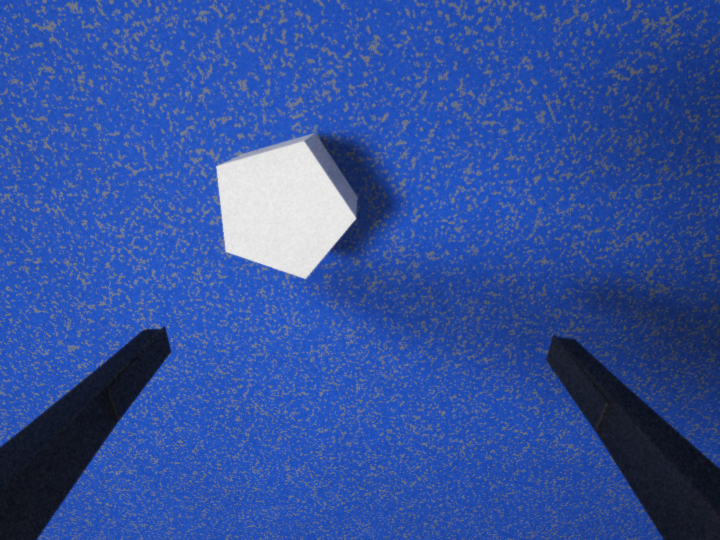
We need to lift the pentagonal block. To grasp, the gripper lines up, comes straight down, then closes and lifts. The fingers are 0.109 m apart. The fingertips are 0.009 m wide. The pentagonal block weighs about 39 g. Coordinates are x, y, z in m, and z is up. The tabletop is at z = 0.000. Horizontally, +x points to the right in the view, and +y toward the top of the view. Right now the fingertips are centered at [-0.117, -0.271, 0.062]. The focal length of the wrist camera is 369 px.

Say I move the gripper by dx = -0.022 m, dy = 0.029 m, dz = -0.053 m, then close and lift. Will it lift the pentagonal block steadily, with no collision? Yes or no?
Yes

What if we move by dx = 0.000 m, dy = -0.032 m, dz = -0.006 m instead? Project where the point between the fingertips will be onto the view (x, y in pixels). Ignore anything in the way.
[359, 410]

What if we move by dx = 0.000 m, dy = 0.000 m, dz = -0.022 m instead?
[359, 303]

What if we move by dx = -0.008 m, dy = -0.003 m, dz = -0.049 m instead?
[339, 276]

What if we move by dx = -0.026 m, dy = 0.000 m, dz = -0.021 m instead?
[284, 304]

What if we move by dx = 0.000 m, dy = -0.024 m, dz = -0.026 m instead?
[359, 354]

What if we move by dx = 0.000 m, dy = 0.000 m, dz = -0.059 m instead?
[360, 261]

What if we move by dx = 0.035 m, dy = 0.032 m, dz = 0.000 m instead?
[500, 239]
